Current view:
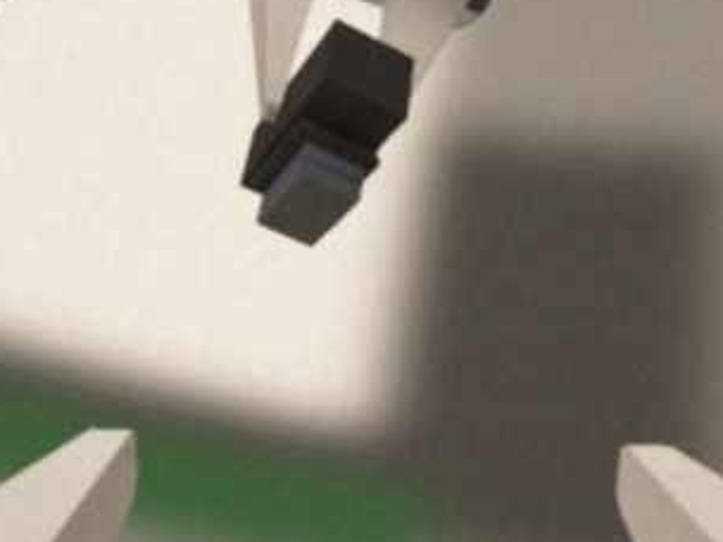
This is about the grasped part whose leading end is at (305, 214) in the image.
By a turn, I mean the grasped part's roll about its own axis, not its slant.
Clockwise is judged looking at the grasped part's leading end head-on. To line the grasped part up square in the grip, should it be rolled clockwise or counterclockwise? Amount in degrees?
Counterclockwise, 11°
